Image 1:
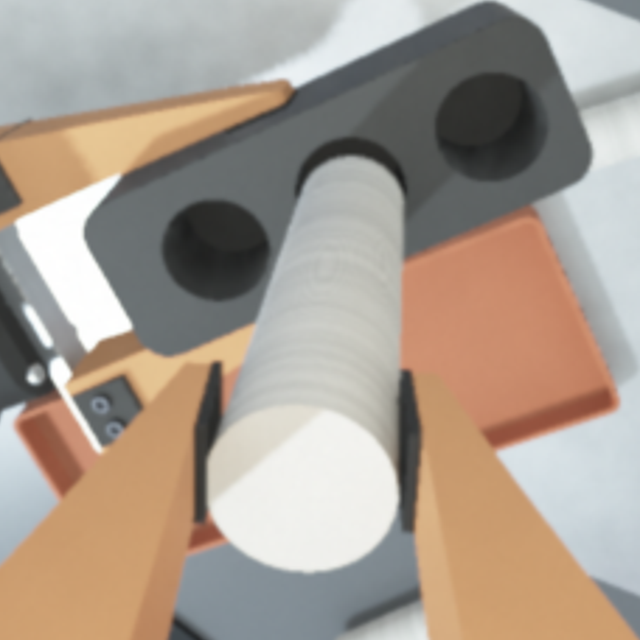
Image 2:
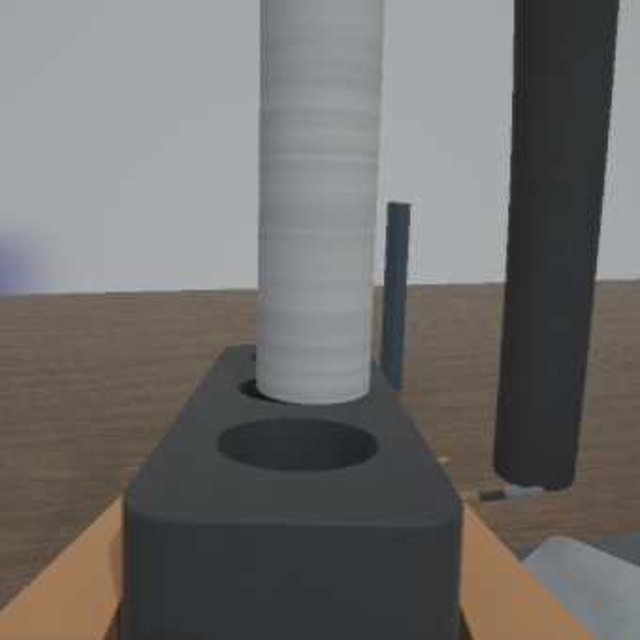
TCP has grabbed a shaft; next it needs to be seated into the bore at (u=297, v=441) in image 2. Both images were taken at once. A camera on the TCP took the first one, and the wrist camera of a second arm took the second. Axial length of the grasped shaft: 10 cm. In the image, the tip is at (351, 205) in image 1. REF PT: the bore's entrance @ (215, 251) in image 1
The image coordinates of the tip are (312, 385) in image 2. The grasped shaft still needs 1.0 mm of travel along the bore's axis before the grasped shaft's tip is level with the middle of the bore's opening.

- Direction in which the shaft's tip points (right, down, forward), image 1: [0.08, -0.28, 0.96]
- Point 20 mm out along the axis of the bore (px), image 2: (300, 312)
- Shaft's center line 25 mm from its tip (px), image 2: (315, 265)
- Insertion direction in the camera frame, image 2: [-0.02, 1.00, 0.10]
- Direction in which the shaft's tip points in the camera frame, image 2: [-0.02, 0.99, 0.17]
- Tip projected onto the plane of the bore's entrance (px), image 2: (312, 389)
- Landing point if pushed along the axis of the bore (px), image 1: (351, 204)
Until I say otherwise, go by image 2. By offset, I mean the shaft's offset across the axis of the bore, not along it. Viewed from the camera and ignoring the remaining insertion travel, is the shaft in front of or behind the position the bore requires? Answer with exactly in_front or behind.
behind
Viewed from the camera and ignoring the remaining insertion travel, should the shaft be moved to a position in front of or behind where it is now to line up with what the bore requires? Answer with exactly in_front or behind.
in_front
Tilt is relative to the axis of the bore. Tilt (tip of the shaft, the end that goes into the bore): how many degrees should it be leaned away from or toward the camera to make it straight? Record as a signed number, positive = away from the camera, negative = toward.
-4°
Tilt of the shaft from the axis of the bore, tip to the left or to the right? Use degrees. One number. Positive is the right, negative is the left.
0
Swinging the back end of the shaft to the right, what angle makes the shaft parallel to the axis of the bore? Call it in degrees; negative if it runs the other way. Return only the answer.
0
